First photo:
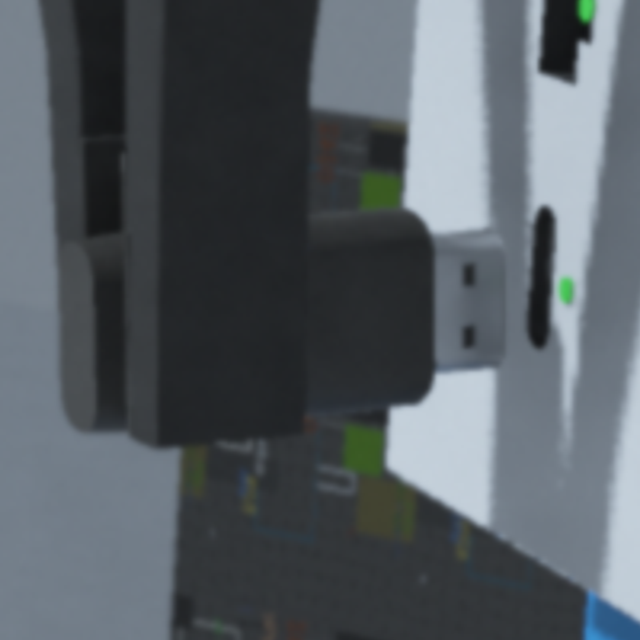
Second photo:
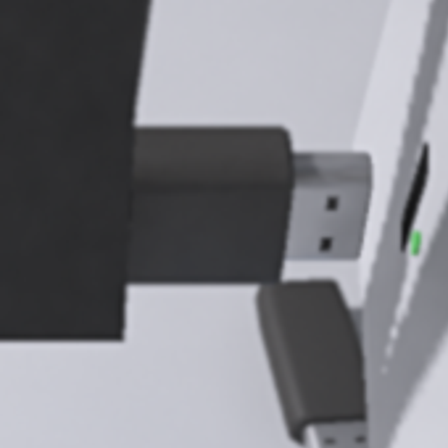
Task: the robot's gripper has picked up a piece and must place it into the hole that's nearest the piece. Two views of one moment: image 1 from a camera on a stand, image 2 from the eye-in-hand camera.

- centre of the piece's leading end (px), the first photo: (493, 298)
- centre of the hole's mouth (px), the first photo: (541, 277)
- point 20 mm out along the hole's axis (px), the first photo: (291, 278)
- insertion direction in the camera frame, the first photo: [0.94, -0.01, 0.35]
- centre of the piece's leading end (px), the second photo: (364, 206)
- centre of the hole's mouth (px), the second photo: (414, 198)
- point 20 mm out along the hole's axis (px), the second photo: (168, 173)
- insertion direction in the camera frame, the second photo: [1.00, 0.10, 0.00]
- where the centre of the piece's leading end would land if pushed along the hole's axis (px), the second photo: (410, 211)
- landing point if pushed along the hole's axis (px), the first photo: (540, 297)
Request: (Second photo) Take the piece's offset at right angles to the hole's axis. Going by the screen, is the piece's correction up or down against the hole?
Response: The correction is up on the screen.
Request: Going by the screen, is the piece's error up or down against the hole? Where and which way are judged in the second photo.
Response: The error is down on the screen.
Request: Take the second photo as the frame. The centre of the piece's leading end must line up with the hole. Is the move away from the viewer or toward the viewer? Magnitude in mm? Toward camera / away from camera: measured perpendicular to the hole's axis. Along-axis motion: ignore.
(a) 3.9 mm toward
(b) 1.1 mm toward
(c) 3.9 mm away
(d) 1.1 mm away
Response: b
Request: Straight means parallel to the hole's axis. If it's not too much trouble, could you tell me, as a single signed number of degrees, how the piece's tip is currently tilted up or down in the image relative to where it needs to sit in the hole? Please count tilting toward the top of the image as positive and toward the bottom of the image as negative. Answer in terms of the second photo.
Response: +5.8°
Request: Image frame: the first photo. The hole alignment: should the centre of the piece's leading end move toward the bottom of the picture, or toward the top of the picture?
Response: up
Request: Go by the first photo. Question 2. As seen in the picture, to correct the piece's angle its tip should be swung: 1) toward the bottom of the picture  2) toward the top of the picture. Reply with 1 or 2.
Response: 1
